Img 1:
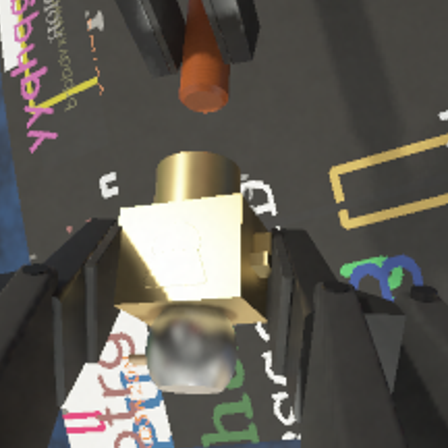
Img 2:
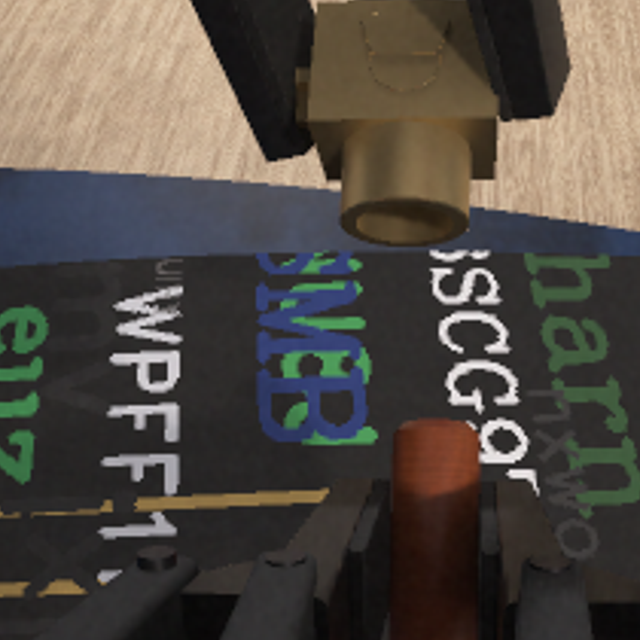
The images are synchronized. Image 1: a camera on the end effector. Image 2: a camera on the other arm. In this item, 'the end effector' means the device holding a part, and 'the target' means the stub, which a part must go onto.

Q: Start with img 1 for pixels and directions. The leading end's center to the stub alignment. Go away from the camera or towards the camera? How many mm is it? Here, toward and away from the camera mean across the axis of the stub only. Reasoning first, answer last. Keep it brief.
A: Img 1: leading end at [198, 170], stub at [203, 102]
Img 2: leading end at [404, 224], stub at [436, 425]
Let g be the gap along the axis, d the offset away from img 1's camera, and s the offset to the right in img 1
s ≈ 0.0 mm
In img 1 it looks 17.0 mm out along the axis: 0.83 g + 0.55 d = 17.0
In img 2 it looks 31.7 mm out along the axis: 0.99 g - 0.16 d - 0.07 s = 31.7
Solving: g = 29.8 mm, d = -14.0 mm
So: away, 14.0 mm
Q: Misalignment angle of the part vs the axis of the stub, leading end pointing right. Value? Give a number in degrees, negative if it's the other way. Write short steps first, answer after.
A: Leading end at [198, 170]
50 mm back along its center line: [190, 374]
If it were straight, that would be at [185, 373]
The difference has a component of 4.8 px right
At about 4.54 px/mm, that's 4.8 / 4.54 = 1.1 mm
Its back end leans asin(1.1 / 50) = 1° that way, so its leading end points left
So: -1
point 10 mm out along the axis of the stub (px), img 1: [201, 131]
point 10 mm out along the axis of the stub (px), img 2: [438, 366]
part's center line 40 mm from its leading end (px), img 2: [411, 19]
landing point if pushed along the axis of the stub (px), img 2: [397, 409]
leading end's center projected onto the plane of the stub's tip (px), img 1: [205, 73]
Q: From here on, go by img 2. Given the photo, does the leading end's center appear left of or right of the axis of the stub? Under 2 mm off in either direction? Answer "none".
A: left
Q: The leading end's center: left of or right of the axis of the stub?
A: left
